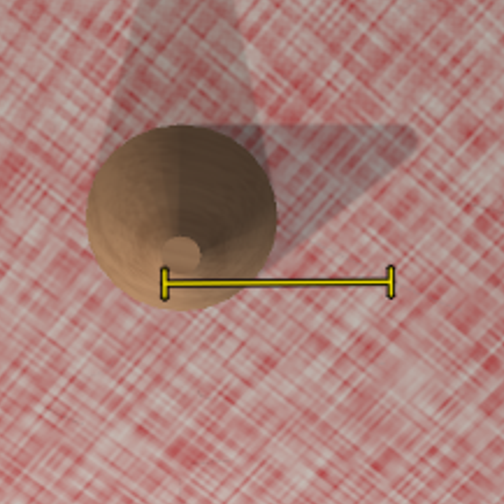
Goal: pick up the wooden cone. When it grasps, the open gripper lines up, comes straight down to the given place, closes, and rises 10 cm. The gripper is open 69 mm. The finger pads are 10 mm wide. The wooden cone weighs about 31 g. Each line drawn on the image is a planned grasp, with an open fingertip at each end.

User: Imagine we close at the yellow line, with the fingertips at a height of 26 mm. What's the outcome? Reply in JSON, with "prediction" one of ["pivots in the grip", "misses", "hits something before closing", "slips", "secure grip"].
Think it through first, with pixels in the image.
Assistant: Open fingertips: [164, 283] and [390, 281]
Way in: a finger hits the wooden cone at [163, 276].
Answer: {"prediction": "hits something before closing"}
